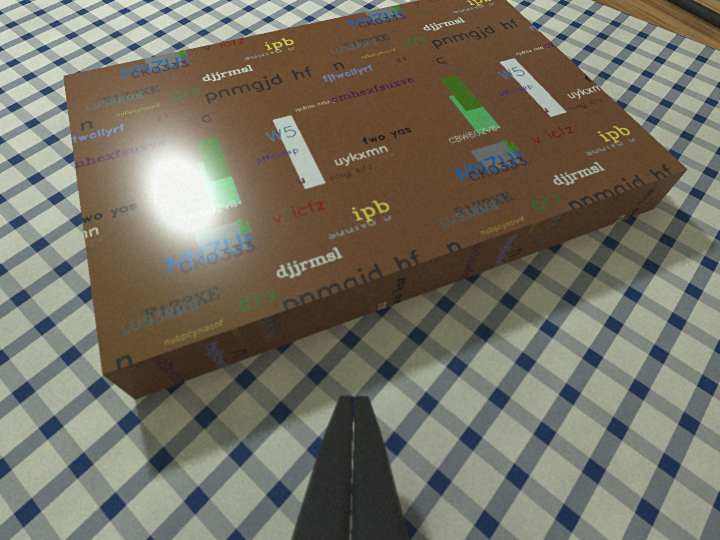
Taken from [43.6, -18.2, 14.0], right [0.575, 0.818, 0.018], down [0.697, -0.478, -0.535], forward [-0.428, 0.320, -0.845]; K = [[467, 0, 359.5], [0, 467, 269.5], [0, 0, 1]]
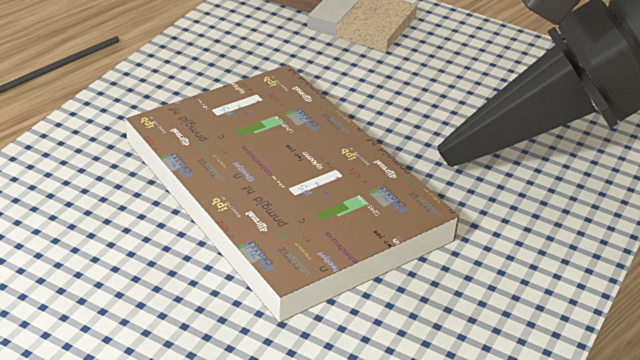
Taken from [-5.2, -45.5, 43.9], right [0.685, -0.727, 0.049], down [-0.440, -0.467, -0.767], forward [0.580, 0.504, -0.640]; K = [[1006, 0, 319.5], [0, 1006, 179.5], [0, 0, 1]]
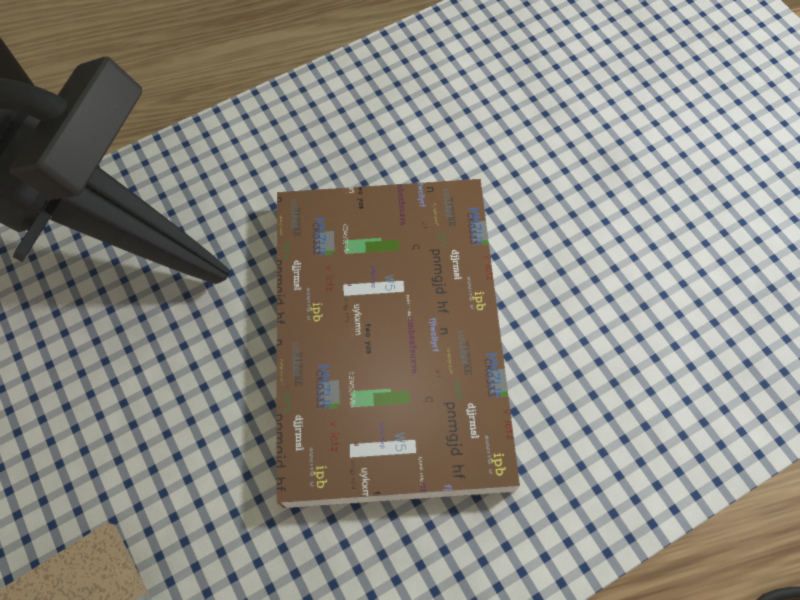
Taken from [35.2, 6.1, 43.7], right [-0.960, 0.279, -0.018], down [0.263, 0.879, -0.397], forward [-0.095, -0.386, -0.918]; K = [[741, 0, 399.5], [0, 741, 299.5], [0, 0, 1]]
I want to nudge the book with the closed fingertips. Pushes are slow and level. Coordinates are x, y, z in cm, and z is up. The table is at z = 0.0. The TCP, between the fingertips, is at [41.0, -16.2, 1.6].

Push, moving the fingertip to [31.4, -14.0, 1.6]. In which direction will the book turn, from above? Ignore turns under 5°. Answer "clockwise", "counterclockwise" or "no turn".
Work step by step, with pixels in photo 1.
The push goes from [353, 419] to [253, 164].
In photo 1, it goes mostly up.
The center of mass is at [356, 141]. Projected to the push's height, it's at [356, 132].
The push's line passes left of the center of mass.
Pushing up, left of the center of mass, turns it clockwise.
Answer: clockwise
